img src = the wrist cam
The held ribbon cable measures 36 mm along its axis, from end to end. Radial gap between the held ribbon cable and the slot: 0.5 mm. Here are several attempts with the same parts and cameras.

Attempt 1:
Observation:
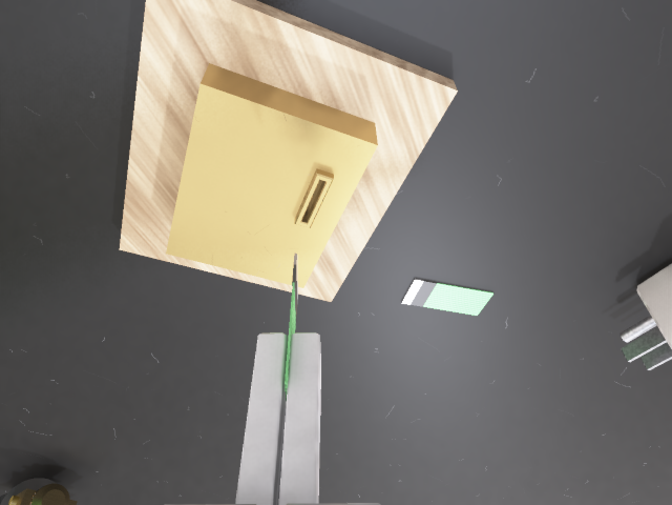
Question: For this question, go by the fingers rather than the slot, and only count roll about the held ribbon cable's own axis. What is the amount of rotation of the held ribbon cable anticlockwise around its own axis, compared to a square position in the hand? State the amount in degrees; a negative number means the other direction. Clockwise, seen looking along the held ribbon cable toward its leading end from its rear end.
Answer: -3
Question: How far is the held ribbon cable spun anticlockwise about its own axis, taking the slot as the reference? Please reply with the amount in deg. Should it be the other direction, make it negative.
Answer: +19
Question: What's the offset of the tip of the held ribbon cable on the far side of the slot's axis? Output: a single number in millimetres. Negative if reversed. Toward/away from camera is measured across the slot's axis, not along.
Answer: +2.8
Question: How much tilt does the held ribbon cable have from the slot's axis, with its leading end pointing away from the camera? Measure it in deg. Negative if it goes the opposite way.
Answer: +1
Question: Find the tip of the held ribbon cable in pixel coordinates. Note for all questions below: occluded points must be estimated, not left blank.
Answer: x=296, y=275
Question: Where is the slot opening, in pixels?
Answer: x=313, y=202
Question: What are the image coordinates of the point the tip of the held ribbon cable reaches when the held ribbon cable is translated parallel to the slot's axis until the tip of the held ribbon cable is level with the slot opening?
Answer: x=301, y=209

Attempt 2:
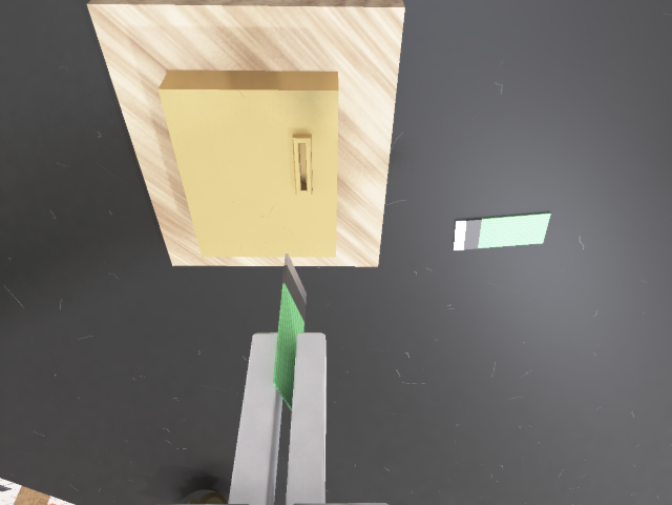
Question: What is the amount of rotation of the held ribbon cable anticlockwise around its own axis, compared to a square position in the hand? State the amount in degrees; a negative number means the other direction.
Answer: +14
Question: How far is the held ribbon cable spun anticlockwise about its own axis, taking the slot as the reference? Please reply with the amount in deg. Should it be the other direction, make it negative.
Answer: +15
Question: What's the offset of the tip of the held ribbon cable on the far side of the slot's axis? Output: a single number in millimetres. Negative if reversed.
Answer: +8.8
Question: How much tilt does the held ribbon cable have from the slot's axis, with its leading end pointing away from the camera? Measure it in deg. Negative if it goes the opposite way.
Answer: 0
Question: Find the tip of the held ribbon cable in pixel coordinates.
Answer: x=296, y=274
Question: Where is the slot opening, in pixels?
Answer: x=302, y=168
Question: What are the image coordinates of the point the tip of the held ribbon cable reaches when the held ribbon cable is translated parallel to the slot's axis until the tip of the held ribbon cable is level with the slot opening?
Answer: x=302, y=191

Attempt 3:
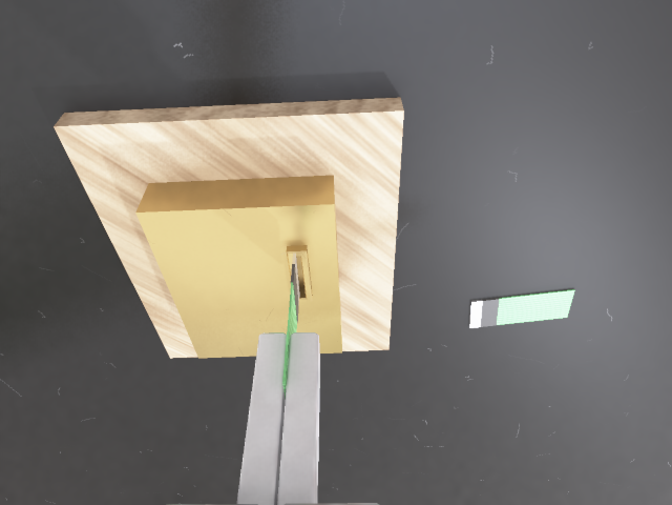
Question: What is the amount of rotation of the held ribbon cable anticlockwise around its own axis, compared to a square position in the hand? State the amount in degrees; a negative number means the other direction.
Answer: 0
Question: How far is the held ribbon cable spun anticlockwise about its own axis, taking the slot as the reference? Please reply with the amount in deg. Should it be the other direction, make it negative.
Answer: -2
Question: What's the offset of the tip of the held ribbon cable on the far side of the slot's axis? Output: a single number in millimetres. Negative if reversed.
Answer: -5.6
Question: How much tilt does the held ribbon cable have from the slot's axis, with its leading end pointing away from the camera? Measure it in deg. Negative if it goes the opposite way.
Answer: 0
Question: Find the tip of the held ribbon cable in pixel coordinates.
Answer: x=296, y=274
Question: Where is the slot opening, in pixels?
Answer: x=299, y=278
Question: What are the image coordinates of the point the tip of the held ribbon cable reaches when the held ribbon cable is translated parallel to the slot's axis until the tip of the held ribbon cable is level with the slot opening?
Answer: x=297, y=264

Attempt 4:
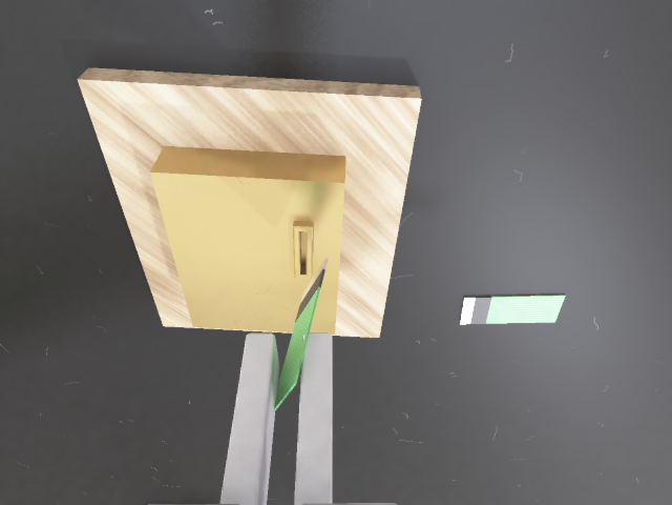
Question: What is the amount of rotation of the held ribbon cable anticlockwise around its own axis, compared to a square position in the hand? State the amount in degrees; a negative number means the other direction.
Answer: -24
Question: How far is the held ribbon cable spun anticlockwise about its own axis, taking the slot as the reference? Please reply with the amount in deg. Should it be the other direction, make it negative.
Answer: -22
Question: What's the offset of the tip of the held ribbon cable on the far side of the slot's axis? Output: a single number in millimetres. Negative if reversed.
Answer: -2.6
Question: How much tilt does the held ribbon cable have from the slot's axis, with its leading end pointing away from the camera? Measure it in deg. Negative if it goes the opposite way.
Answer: +1
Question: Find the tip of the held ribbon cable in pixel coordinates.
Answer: x=315, y=277
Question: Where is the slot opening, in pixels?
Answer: x=302, y=254
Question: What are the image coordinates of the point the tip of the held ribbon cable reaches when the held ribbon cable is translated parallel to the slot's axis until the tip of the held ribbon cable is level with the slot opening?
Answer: x=317, y=249

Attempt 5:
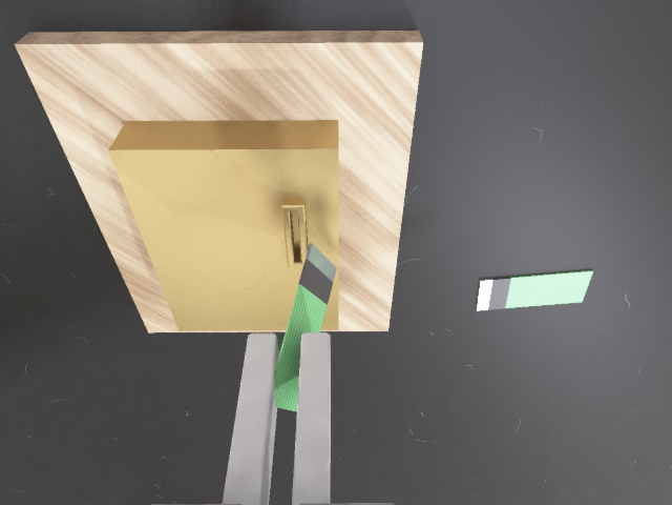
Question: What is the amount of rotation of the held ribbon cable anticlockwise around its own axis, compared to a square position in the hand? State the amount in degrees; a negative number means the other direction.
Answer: +21
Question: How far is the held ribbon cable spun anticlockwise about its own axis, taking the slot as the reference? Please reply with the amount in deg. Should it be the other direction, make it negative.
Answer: +18
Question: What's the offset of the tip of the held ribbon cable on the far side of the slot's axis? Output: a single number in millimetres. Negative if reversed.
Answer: +2.4
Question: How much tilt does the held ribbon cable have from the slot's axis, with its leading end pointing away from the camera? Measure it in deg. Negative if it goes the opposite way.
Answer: -28
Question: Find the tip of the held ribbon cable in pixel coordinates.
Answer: x=324, y=256
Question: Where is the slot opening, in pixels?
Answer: x=295, y=239
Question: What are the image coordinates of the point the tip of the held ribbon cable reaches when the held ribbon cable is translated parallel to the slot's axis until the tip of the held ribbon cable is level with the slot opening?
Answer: x=324, y=247

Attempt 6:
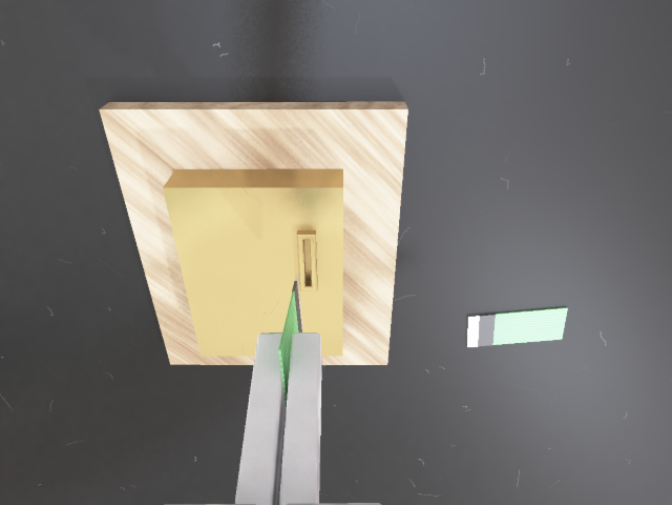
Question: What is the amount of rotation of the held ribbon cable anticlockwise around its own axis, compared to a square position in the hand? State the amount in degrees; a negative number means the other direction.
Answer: +4
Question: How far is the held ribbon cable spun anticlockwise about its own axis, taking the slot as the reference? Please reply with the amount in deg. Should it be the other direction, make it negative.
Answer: +4
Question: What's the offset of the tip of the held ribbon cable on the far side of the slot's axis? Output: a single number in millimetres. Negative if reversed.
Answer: +2.7
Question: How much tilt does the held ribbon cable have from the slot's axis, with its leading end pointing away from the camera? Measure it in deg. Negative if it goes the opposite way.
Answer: +13
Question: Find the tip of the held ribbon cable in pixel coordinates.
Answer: x=299, y=301
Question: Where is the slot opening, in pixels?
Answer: x=307, y=264
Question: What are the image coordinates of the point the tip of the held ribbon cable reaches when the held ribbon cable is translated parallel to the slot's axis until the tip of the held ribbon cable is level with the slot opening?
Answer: x=303, y=271

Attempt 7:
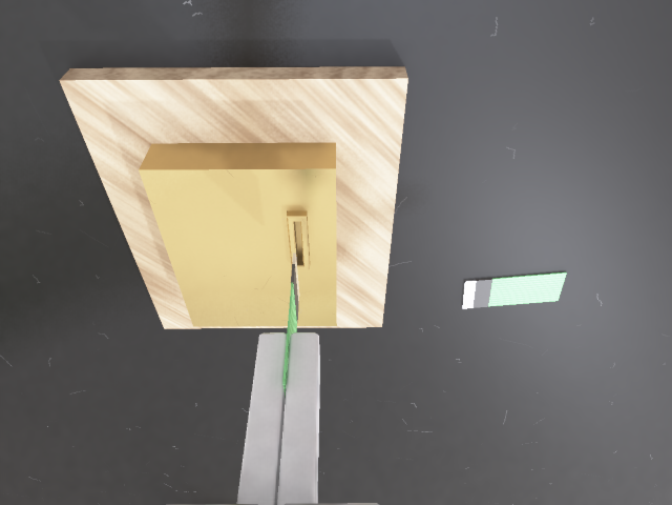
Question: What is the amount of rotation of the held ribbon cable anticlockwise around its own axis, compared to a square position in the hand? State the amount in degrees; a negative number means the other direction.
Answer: 0
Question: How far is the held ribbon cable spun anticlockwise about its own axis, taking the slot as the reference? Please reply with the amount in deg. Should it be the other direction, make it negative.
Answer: 0
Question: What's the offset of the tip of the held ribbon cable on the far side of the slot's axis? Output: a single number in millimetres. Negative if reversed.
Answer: 0.0
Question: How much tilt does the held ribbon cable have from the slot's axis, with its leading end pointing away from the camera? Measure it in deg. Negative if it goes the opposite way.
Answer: 0
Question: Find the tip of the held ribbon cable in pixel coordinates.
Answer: x=296, y=274
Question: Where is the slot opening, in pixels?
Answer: x=298, y=245
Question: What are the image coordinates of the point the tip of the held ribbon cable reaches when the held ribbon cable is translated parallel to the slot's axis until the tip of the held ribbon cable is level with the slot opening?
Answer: x=298, y=245

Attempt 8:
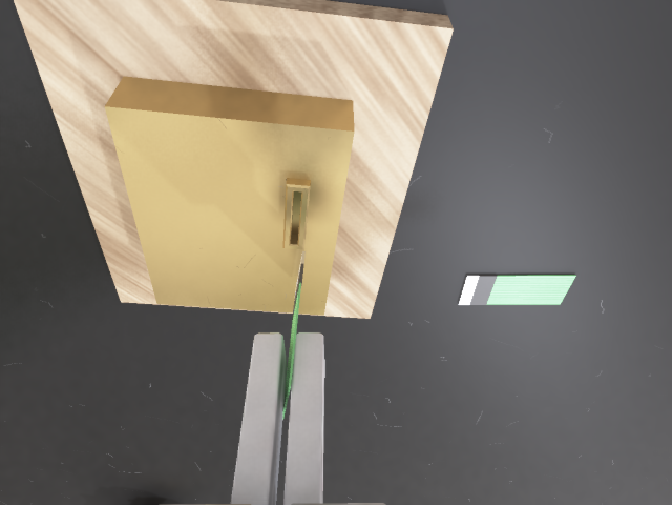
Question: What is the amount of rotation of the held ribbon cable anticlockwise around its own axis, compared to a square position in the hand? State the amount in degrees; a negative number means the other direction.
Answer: -10
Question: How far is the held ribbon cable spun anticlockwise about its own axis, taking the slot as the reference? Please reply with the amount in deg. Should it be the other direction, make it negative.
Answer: -3
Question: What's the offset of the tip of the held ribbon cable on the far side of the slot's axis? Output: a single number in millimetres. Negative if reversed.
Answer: +18.1
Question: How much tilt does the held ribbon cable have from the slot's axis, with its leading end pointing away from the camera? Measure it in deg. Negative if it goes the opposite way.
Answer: 0
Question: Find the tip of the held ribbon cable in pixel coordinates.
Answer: x=300, y=271
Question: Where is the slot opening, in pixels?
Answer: x=295, y=220
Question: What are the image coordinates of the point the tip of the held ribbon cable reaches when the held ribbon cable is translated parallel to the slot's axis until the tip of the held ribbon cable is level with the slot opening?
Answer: x=300, y=271
